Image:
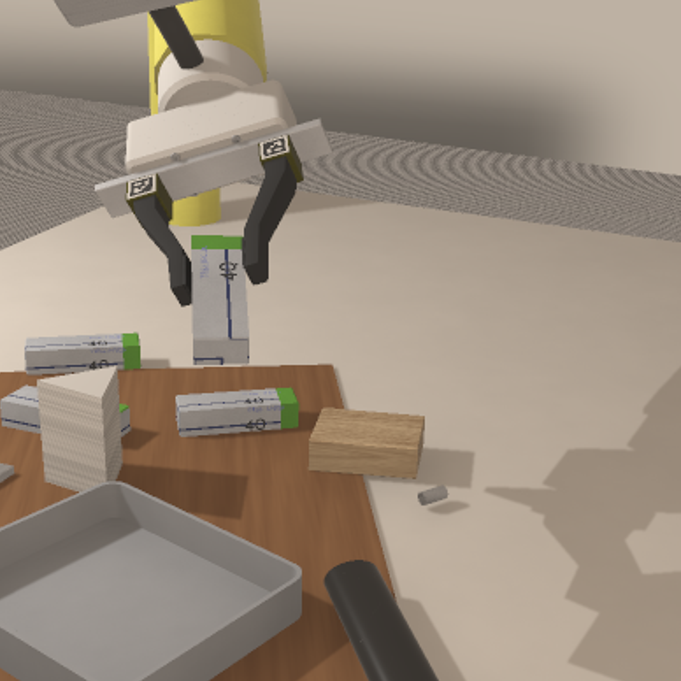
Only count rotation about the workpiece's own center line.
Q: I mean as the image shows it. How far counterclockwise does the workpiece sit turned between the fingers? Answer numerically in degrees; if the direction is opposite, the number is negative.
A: -22.1
